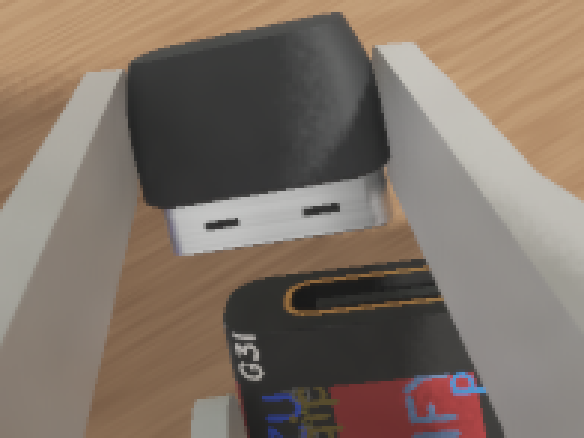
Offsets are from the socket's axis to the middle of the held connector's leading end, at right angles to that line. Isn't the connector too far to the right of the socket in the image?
No
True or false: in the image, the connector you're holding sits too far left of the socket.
True
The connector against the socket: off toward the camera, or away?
toward the camera
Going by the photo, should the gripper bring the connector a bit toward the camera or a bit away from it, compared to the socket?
A bit away from the camera, 6 mm.
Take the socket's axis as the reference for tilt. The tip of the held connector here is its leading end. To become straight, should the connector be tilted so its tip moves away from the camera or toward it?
It should be tilted so its tip moves away from the camera.
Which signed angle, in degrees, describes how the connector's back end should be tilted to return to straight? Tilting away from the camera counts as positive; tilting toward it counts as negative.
-5°
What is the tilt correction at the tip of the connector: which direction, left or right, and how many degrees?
Left, 2°
